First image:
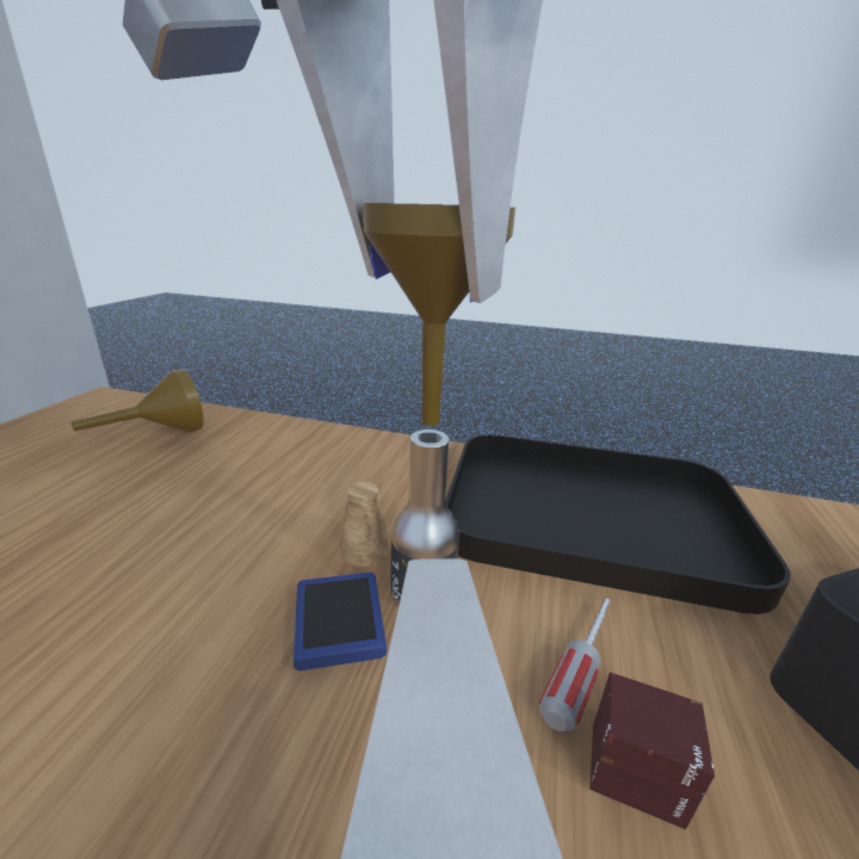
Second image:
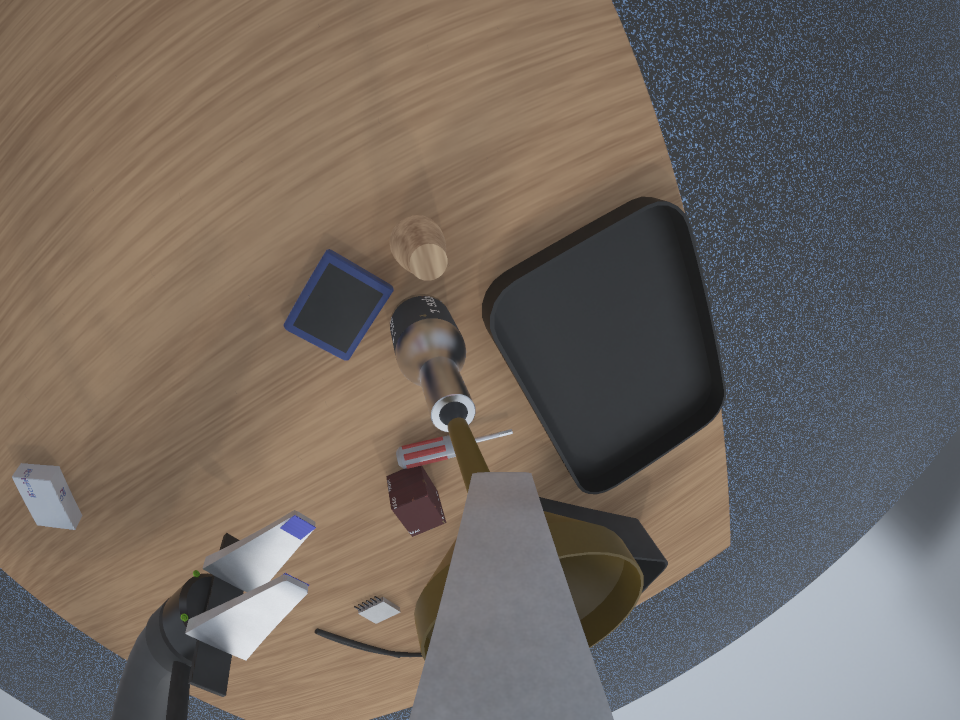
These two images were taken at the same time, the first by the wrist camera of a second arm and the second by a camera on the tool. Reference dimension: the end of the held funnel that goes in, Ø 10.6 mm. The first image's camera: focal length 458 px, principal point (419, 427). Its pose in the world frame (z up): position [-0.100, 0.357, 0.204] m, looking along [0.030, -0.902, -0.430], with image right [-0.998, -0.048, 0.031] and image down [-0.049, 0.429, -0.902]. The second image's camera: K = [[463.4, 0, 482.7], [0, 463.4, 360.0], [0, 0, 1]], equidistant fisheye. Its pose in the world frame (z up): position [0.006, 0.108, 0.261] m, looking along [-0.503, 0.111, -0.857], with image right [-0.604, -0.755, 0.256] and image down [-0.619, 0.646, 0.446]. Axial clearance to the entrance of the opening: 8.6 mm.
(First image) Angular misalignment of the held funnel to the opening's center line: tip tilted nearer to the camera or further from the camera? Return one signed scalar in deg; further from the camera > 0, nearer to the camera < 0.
0

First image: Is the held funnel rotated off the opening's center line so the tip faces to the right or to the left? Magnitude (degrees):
0°
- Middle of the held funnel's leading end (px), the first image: (430, 422)
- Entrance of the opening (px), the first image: (429, 437)
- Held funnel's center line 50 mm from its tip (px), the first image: (434, 319)
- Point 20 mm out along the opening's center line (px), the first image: (431, 400)
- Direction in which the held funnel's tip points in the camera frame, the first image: [-0.02, 0.90, 0.43]
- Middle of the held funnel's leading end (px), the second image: (457, 426)
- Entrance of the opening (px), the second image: (453, 414)
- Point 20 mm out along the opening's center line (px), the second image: (464, 442)
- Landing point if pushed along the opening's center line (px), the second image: (453, 414)
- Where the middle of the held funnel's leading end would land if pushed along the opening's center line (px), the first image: (429, 438)

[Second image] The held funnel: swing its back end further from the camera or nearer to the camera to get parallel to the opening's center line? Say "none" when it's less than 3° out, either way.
none
